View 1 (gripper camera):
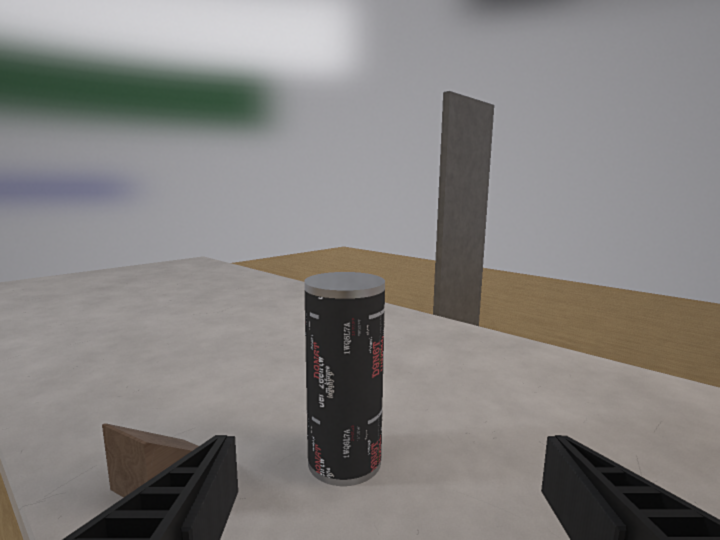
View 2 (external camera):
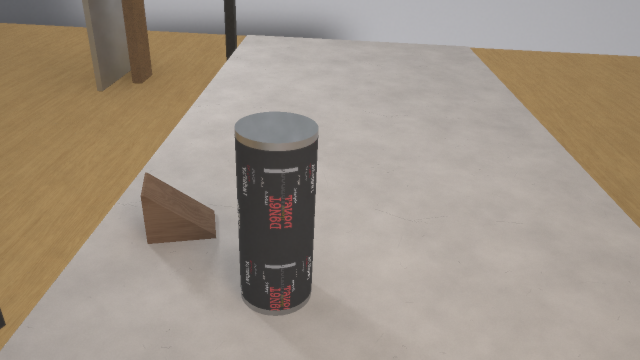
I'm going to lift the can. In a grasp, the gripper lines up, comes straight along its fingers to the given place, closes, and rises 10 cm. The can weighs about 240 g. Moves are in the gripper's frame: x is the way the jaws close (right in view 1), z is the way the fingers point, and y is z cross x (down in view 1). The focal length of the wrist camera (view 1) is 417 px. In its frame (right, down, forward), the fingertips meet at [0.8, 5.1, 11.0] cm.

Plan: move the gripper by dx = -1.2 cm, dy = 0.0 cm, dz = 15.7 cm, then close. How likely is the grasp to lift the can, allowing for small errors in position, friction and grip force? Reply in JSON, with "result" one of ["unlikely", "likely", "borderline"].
{"result": "unlikely"}

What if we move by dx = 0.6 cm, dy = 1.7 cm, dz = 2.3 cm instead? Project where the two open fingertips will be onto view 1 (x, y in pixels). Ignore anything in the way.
[277, 462] and [524, 462]

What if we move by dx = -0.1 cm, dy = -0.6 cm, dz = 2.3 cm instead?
[252, 398] and [508, 398]

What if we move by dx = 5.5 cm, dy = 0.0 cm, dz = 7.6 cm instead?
[410, 350] and [591, 351]
